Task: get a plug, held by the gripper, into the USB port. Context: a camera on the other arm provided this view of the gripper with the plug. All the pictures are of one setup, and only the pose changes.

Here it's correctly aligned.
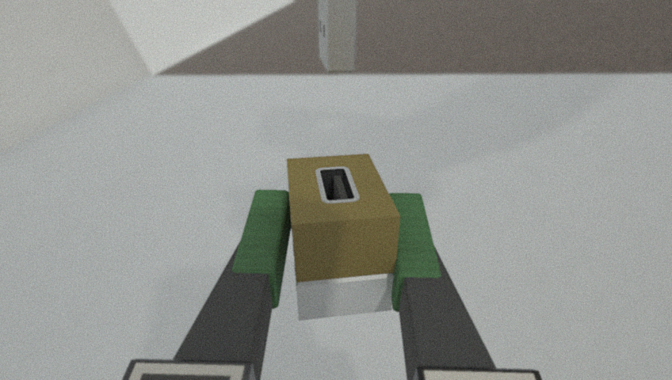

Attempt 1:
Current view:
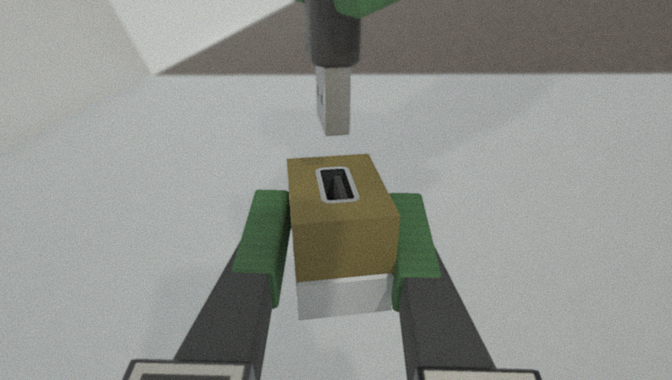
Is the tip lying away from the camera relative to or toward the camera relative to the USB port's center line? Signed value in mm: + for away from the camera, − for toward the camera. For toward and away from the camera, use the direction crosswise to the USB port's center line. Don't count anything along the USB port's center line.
1
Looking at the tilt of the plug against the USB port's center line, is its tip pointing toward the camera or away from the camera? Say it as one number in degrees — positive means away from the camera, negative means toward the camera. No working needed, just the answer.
0
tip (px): (332, 124)
